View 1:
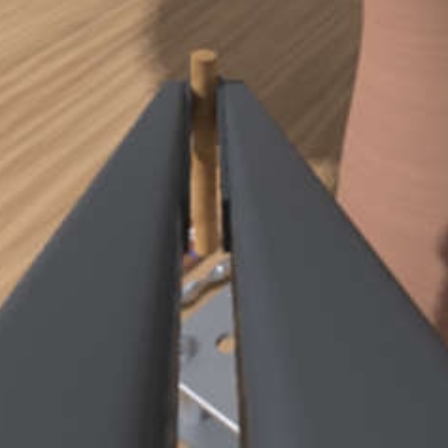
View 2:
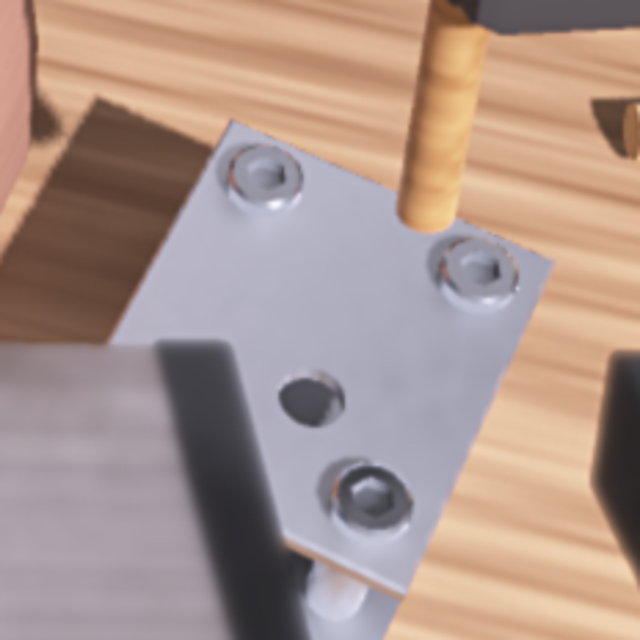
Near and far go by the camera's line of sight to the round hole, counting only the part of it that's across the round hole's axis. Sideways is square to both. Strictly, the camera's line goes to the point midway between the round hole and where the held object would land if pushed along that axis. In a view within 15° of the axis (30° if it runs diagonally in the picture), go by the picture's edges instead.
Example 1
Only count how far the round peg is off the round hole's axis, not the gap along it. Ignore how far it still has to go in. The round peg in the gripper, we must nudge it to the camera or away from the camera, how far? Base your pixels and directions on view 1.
Away from the camera, 4.7 mm.
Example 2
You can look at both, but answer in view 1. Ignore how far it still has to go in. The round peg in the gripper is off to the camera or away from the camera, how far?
To the camera, 4.7 mm.
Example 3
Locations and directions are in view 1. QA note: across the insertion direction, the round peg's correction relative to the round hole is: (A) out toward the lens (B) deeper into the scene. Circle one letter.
B
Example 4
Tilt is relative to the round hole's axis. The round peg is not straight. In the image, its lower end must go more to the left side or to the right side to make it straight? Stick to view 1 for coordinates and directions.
right
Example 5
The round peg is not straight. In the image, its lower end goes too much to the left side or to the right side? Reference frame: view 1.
left
